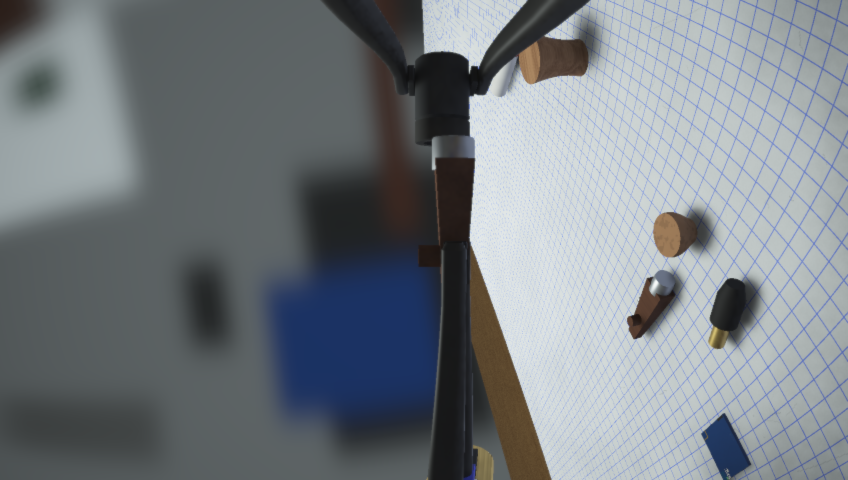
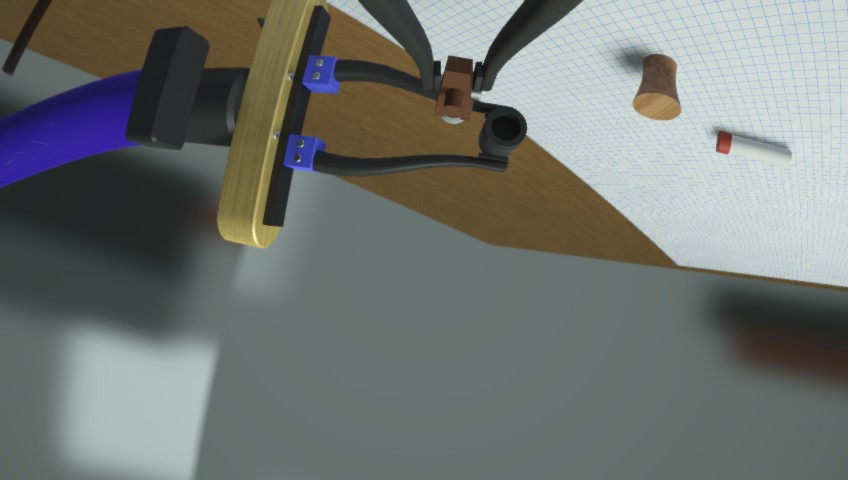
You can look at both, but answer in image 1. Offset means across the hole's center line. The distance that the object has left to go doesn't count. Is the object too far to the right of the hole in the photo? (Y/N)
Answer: Y
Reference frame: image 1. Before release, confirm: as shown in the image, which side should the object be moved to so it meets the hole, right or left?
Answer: Left
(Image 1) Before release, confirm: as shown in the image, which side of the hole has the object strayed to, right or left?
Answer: Right
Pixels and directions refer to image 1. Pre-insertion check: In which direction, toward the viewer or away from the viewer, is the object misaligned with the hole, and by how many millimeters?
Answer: Toward the viewer, 25 mm
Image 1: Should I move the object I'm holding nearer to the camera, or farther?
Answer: I should move it farther.
